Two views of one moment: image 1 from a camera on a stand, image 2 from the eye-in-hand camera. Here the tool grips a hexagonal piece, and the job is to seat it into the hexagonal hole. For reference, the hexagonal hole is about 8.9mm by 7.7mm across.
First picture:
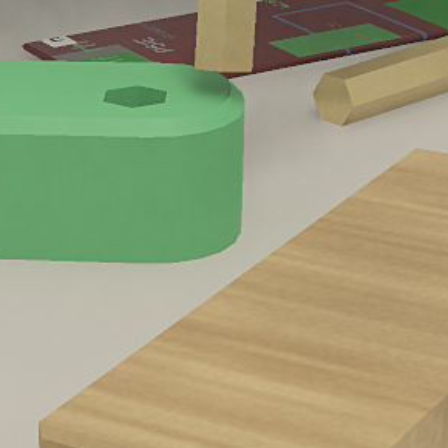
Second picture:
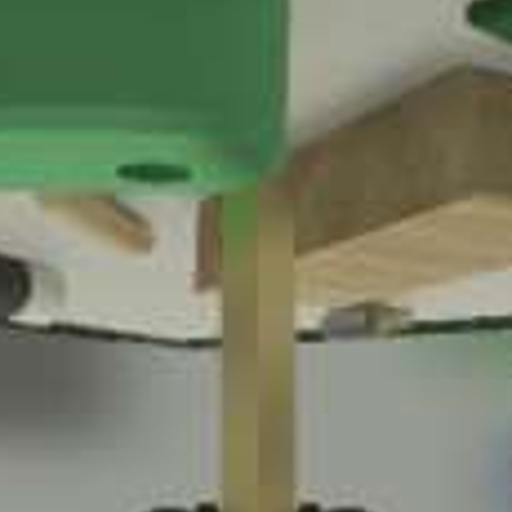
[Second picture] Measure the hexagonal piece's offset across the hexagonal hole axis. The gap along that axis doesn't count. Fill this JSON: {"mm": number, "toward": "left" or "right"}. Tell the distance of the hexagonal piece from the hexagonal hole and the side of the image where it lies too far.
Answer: {"mm": 11, "toward": "right"}

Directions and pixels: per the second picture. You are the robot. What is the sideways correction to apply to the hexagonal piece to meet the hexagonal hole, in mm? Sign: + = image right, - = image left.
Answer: -11 mm

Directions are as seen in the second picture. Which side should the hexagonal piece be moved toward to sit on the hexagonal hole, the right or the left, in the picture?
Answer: left

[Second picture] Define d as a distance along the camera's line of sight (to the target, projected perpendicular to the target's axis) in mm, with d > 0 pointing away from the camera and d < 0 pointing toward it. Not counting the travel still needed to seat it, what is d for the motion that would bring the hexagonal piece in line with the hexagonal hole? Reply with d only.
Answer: 3

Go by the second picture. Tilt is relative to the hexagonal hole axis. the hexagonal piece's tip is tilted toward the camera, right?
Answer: no
